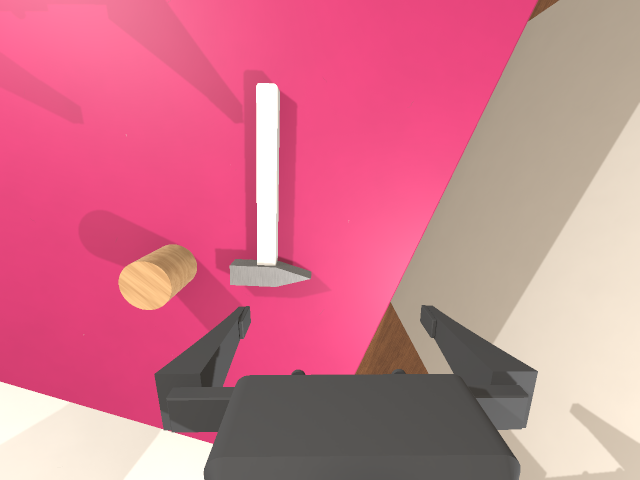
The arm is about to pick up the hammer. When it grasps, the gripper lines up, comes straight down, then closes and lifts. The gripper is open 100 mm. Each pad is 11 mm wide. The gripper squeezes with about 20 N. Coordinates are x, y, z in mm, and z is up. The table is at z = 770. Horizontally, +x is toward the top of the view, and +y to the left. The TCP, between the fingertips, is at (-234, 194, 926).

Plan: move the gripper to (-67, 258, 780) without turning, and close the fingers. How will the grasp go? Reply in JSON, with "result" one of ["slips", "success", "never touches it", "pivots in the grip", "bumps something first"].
{"result": "never touches it"}

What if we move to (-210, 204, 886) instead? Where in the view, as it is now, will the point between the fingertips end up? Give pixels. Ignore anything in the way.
(319, 254)

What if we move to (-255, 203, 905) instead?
(321, 326)
